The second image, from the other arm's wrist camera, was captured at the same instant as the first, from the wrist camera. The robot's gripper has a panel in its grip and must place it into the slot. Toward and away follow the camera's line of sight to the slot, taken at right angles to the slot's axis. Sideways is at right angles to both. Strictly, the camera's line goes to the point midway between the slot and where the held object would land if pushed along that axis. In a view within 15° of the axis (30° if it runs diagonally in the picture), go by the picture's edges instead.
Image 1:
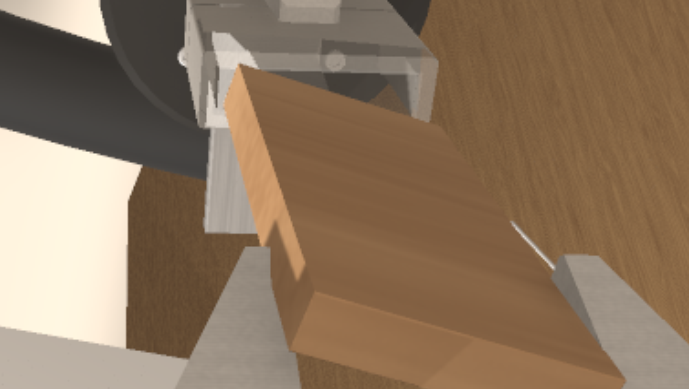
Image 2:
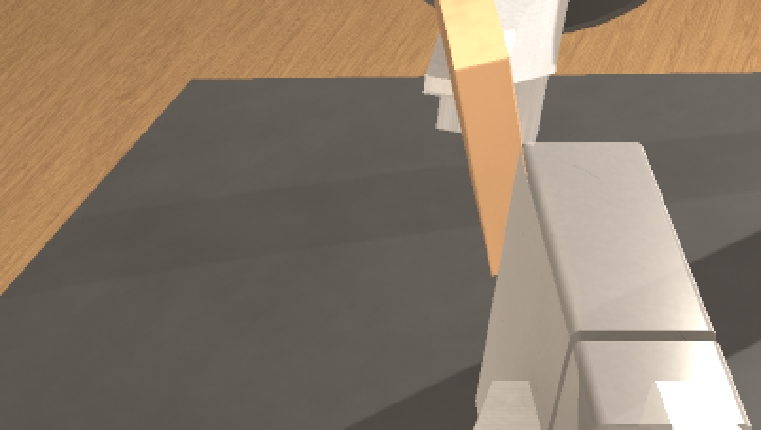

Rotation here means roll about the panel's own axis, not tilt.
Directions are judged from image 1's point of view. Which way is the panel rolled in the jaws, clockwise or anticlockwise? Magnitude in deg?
clockwise, 16 degrees

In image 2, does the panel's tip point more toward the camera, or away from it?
toward

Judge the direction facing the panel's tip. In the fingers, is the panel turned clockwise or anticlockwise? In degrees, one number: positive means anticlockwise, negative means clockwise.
+16

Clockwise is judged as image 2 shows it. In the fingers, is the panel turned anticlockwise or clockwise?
anticlockwise
